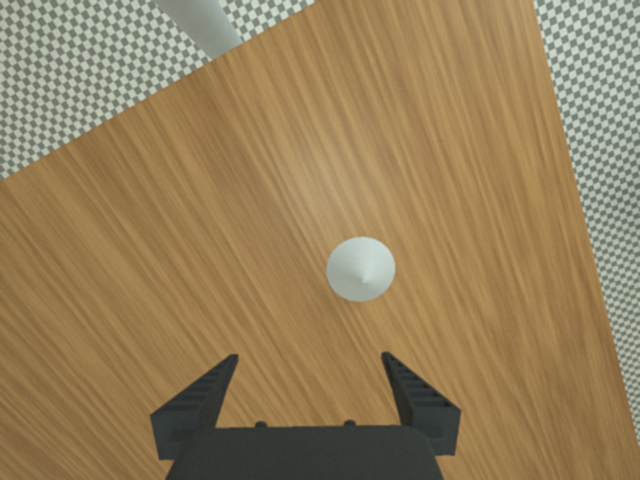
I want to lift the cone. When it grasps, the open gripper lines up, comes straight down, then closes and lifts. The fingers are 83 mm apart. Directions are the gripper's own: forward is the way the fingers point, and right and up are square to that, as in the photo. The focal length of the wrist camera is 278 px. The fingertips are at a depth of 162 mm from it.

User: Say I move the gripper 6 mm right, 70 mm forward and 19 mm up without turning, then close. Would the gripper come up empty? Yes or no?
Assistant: Yes

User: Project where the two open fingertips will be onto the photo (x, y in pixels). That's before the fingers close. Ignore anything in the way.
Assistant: [268, 279] and [371, 277]
